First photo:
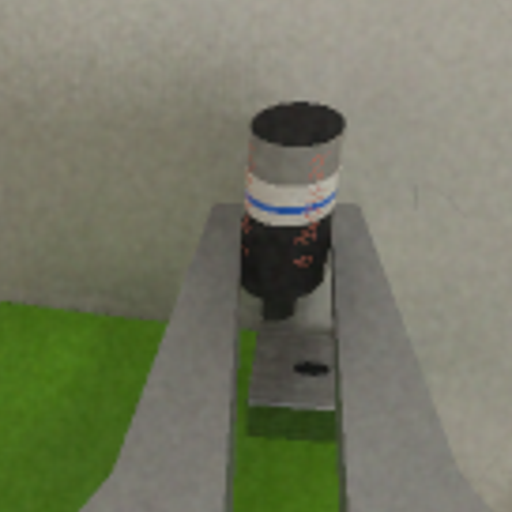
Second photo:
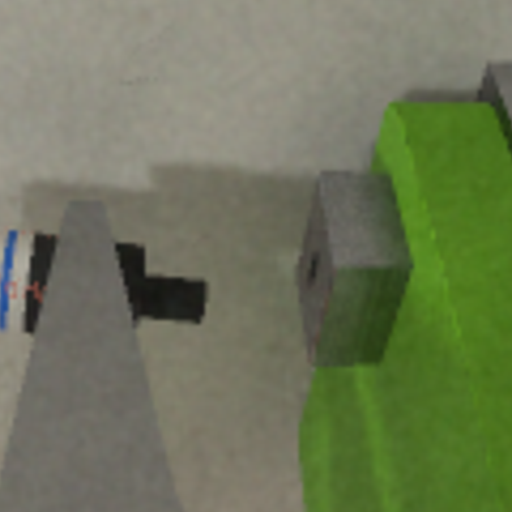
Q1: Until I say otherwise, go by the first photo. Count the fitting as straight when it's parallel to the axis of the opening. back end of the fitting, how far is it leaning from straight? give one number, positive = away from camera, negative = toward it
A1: +3.3°
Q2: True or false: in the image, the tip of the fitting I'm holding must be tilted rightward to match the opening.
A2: True
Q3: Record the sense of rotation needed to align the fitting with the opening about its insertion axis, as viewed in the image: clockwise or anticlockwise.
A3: clockwise
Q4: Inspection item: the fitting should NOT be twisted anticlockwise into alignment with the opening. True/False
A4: True
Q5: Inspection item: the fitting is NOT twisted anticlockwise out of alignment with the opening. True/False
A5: False
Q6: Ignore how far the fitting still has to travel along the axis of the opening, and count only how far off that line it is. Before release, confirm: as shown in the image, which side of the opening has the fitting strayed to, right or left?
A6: Left
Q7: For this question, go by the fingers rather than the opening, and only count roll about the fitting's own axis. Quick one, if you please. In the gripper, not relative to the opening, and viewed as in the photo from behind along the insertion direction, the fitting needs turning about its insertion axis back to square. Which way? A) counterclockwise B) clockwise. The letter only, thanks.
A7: B
